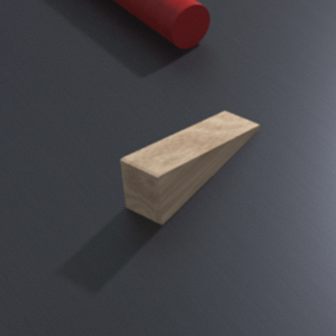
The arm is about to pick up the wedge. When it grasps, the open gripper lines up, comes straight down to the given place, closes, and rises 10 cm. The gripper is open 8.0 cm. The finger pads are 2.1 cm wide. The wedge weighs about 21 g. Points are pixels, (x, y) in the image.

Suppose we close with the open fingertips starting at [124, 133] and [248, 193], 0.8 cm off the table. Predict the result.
It's held firmly, and lifts cleanly.
